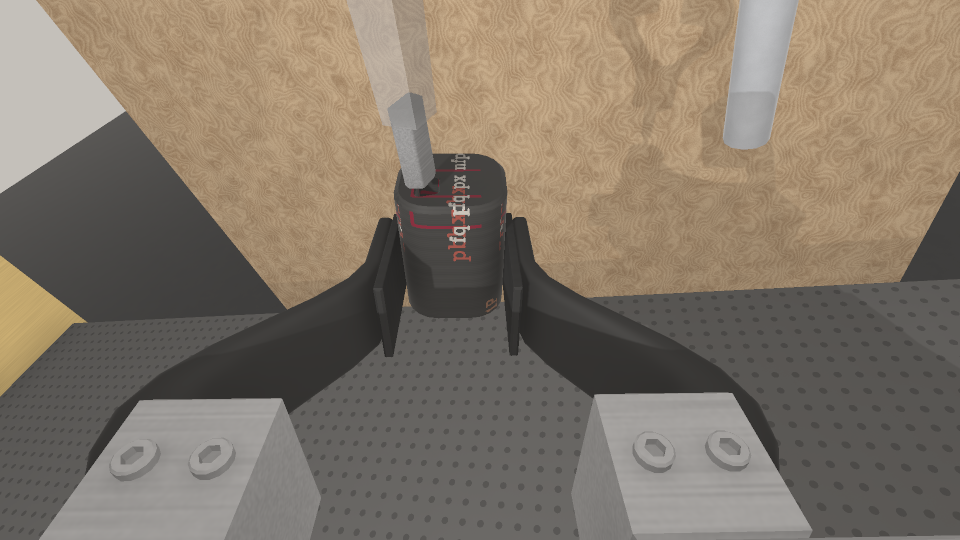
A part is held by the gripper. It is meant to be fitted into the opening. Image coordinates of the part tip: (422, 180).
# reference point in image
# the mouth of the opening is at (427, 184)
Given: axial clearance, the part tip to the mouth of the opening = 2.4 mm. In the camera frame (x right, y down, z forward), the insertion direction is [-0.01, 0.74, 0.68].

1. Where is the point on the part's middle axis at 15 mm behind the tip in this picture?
(406, 103)
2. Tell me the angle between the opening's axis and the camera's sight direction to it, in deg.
58.4
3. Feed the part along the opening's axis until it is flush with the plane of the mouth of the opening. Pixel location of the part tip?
(423, 191)
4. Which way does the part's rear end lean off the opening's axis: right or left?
Left
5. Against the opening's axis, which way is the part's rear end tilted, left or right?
Left
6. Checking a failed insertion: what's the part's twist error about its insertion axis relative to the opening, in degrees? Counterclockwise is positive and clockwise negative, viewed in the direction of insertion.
-25.9°
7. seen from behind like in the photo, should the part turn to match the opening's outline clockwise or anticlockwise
anticlockwise
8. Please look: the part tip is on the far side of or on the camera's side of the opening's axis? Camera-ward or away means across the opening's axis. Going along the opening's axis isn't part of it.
Camera's side
